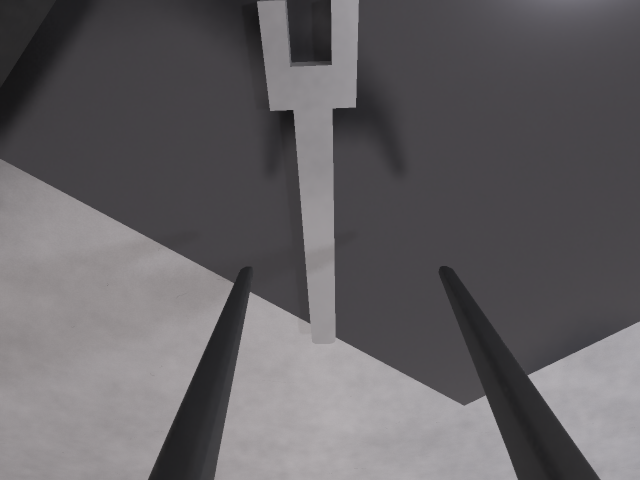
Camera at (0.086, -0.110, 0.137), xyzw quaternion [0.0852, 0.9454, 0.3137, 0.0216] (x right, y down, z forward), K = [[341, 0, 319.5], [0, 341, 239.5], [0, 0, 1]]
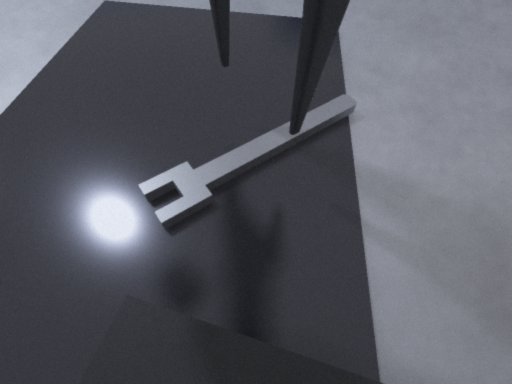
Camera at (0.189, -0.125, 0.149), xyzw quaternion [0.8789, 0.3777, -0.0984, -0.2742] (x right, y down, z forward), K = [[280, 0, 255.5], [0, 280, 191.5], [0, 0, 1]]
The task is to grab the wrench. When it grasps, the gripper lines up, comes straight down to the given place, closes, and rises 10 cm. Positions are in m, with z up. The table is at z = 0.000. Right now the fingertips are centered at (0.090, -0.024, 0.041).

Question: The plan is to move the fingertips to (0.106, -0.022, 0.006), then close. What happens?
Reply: It's held firmly, and lifts cleanly.

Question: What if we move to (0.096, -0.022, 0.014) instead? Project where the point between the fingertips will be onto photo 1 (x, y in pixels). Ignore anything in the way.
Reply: (329, 233)

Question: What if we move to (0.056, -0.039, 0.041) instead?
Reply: (439, 221)
